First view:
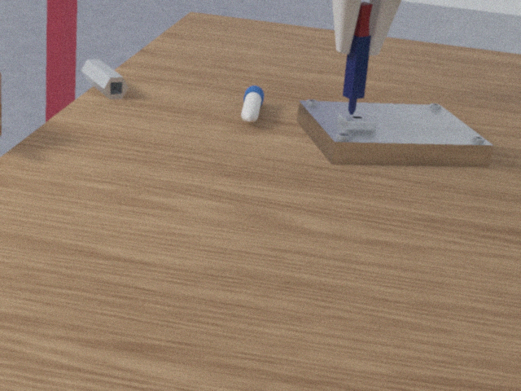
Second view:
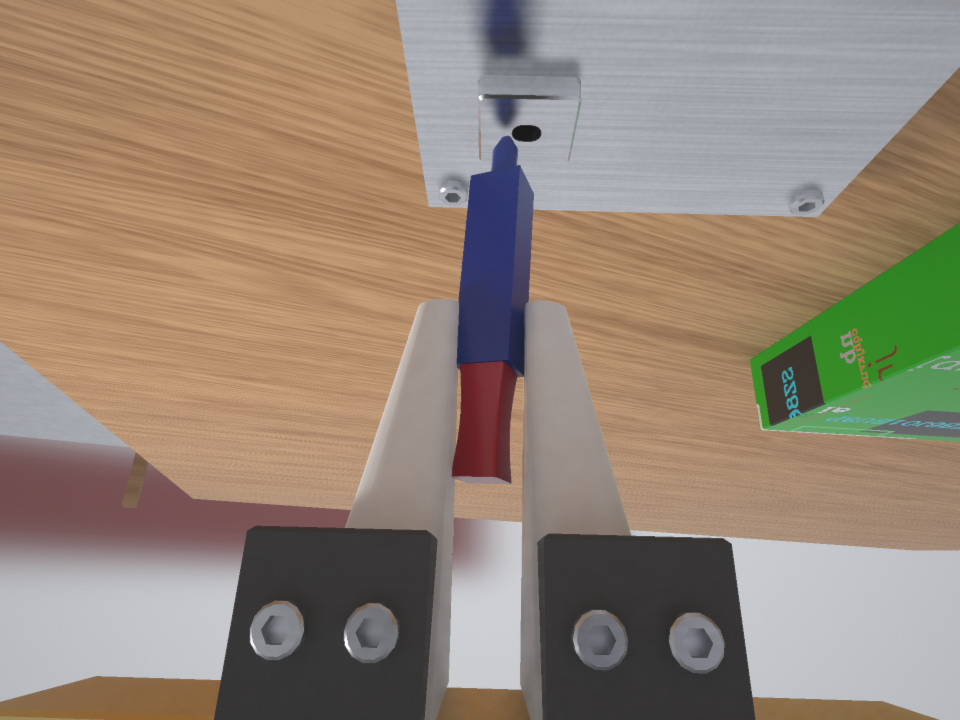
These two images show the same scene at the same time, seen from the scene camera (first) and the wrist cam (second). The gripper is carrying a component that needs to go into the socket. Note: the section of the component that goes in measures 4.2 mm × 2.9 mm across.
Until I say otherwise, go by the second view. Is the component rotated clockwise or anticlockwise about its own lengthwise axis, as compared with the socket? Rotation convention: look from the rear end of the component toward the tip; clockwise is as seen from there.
anticlockwise

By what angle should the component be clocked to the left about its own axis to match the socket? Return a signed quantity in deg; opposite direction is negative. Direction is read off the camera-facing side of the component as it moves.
-22

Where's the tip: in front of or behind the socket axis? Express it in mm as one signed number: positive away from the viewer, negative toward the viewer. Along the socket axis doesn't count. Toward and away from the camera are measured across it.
-0.4

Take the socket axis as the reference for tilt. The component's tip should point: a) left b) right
a

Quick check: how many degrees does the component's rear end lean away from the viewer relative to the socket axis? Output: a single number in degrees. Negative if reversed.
1

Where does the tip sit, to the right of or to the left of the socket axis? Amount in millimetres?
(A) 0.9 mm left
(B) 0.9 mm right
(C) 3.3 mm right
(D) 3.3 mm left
D

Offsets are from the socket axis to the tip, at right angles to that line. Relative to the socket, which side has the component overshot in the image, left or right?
Left

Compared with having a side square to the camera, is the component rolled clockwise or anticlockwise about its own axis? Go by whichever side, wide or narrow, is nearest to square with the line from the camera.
anticlockwise

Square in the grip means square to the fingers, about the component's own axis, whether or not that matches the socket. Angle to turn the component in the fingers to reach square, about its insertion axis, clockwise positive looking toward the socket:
+22°

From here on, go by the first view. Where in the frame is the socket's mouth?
(357, 117)

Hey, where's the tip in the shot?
(351, 114)

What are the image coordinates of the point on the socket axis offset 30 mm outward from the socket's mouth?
(366, 57)

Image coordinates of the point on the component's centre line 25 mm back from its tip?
(356, 65)

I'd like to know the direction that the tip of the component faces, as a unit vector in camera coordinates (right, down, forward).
[-0.07, 0.91, 0.40]

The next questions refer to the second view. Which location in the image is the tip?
(506, 138)

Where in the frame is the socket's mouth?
(526, 133)

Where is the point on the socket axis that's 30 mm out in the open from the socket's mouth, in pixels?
(524, 297)

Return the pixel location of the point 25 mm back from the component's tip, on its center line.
(496, 275)

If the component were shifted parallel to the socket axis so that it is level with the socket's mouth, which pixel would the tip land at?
(506, 132)

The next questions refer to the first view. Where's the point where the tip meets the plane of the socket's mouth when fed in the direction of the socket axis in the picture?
(351, 117)

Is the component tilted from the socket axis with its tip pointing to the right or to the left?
right
